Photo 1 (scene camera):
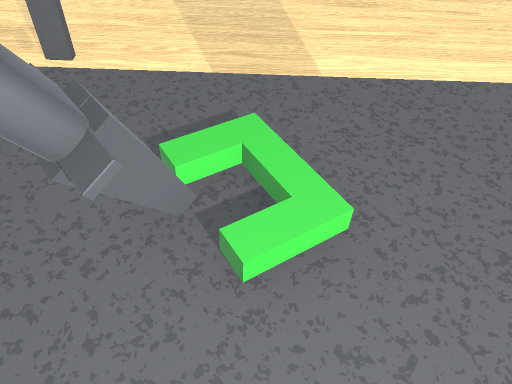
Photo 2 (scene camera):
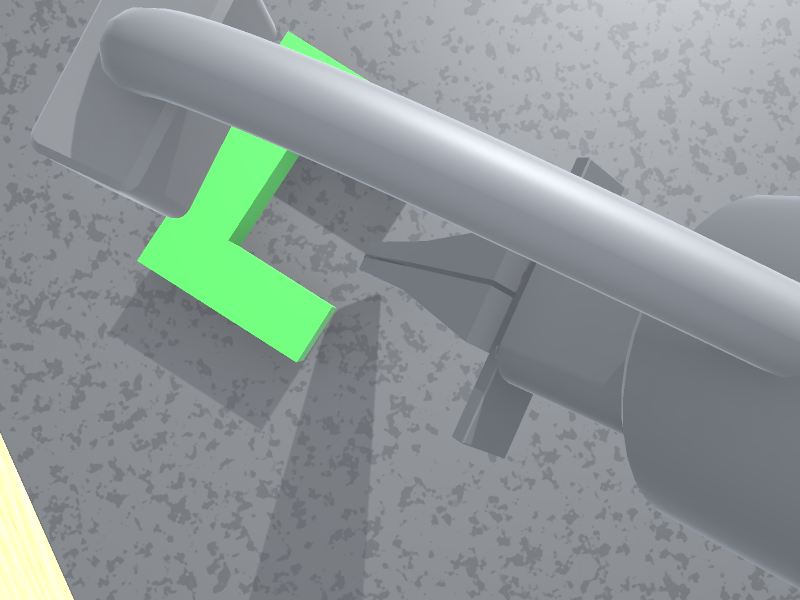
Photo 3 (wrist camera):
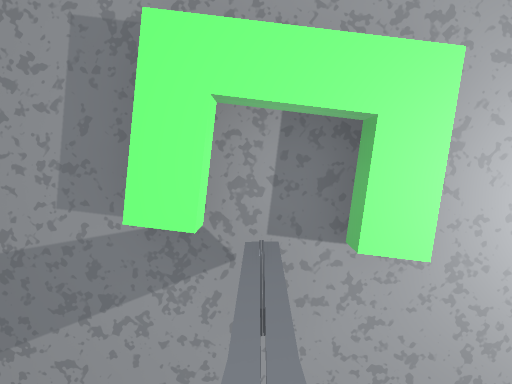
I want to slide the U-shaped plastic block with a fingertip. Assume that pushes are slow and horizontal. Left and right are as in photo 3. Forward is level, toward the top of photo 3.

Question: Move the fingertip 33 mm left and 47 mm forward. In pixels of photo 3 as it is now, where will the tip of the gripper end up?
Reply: (181, 139)

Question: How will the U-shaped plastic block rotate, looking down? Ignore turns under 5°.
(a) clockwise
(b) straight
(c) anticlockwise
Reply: a
